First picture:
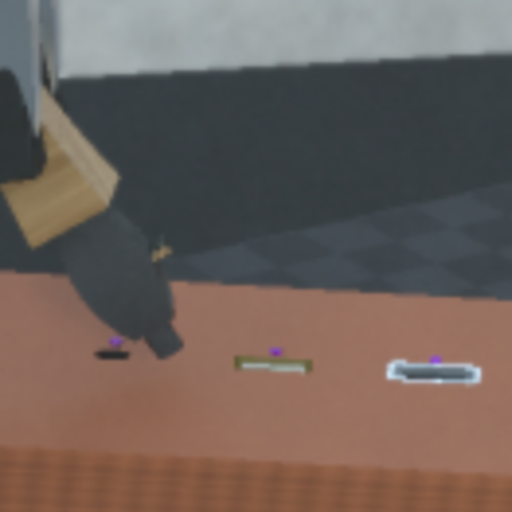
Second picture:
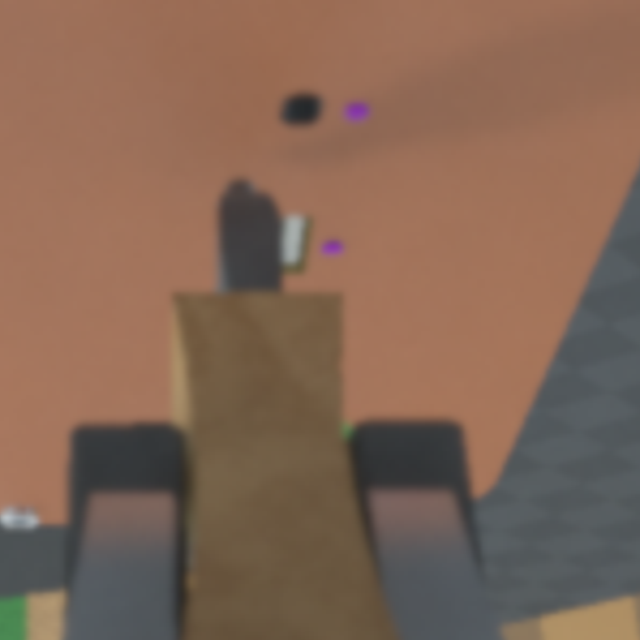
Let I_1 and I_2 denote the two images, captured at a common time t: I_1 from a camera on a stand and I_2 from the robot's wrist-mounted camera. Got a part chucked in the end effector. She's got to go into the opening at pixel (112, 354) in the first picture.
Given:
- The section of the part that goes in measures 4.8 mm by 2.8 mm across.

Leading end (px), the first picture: [171, 352]
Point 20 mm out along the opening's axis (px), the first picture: [112, 235]
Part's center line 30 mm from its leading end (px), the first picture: [64, 195]
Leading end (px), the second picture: [240, 201]
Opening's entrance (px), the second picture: [301, 110]
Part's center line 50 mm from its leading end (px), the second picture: [274, 575]
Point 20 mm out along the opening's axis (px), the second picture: [317, 329]
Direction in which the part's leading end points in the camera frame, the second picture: [-0.02, -0.45, 0.89]
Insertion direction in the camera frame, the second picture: [-0.03, -0.87, 0.50]
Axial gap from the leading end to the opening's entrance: 3.2 mm
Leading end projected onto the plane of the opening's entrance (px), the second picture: [238, 169]
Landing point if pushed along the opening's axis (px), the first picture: [171, 371]

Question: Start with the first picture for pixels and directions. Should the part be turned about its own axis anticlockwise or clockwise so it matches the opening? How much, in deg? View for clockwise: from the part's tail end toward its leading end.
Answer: Unclear from this view: probably between 5.0° clockwise and 25.0° anticlockwise. I'd look again from closer, or from another side.

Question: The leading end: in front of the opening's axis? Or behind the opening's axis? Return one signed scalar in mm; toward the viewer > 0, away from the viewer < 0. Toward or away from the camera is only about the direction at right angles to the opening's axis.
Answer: 6.1

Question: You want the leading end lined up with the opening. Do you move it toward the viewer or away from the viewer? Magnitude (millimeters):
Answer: Away, 6.1 mm

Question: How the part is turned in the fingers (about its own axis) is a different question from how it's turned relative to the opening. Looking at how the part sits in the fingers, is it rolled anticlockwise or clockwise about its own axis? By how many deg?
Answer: Unclear from this view: probably between 13.0° clockwise and 17.0° anticlockwise. A closer look or another angle would help.

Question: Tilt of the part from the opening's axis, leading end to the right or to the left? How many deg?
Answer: Right, 33.1°

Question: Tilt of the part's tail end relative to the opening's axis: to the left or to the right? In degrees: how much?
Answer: Left, 33.1°

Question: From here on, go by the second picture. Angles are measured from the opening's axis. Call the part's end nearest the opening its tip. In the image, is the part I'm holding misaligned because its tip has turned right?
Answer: No

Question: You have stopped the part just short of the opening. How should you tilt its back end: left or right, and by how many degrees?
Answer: Left, 1.7°
